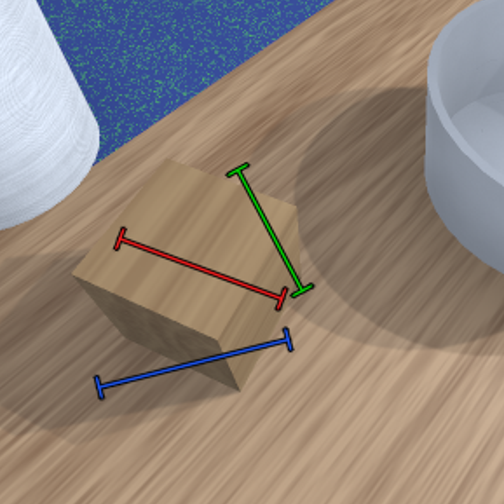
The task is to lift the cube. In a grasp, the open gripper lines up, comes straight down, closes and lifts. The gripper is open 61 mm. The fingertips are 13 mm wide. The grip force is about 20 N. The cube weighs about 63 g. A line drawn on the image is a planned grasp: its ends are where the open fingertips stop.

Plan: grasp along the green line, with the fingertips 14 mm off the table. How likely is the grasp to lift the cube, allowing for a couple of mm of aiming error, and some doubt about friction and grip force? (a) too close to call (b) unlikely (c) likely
b
